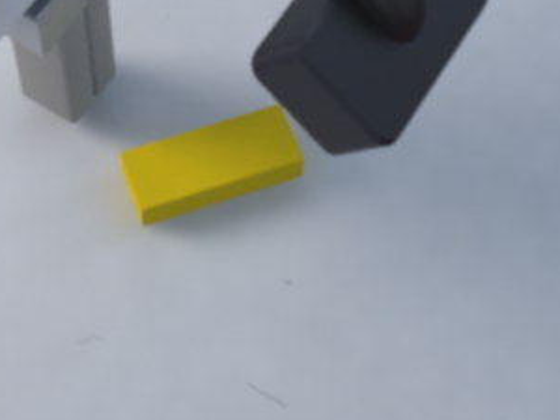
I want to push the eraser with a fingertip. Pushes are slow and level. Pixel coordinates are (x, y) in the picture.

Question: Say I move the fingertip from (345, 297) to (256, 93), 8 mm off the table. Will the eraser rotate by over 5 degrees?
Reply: Yes.

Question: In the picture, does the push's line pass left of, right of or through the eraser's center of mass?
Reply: Right of it

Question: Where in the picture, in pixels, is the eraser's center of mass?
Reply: (212, 164)

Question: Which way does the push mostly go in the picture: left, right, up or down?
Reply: up
